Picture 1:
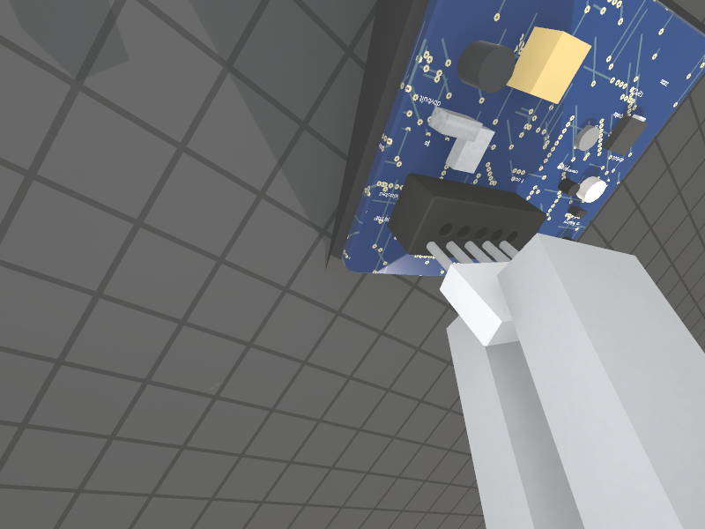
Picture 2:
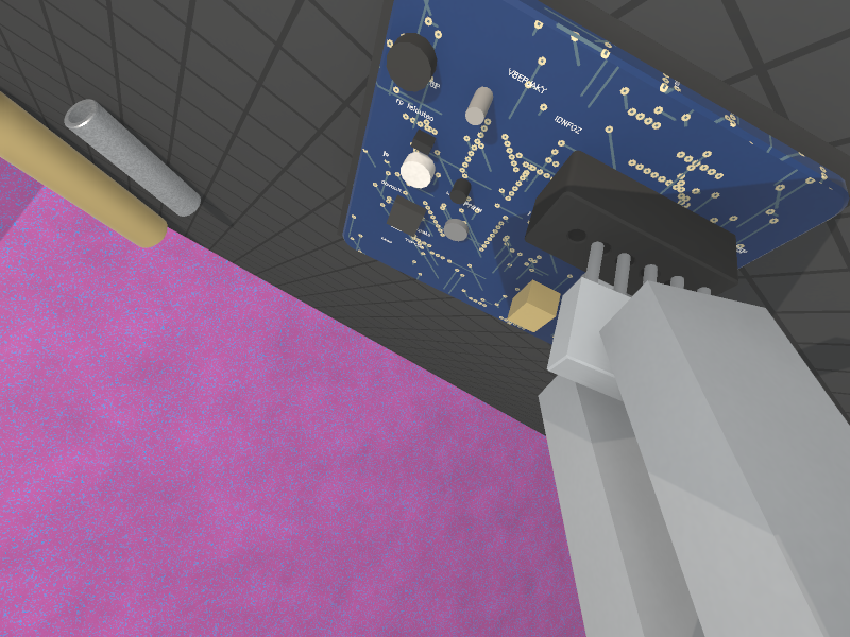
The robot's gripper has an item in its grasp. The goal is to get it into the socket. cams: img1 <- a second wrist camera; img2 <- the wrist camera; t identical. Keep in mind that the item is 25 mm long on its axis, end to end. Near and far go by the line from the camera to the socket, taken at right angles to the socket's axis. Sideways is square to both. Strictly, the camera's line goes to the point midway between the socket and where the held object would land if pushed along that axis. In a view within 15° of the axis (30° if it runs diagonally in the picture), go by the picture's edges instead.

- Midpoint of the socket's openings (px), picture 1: (481, 234)
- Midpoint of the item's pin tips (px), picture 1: (468, 244)
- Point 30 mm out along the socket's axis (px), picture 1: (588, 333)
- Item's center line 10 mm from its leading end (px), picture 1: (496, 271)
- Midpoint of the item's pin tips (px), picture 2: (650, 268)
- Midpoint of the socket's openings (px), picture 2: (625, 261)
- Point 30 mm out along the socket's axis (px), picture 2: (607, 415)
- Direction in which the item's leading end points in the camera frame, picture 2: [0.33, -0.81, 0.48]
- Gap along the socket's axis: 1 mm
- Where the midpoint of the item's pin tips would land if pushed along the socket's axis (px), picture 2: (651, 263)
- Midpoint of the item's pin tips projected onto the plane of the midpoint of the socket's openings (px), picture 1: (465, 241)
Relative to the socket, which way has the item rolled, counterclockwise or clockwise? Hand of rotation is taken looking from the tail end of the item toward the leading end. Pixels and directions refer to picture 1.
Counterclockwise
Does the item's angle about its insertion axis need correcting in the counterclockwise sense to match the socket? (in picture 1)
No.
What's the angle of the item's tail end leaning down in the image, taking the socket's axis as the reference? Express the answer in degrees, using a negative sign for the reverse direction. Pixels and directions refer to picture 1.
-1
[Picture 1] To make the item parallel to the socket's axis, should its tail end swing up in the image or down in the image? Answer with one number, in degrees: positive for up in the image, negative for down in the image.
-1
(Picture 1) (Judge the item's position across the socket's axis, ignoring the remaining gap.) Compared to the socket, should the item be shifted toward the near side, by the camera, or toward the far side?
Toward the far side, 2 mm.
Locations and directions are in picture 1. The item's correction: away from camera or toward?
Away from the camera.
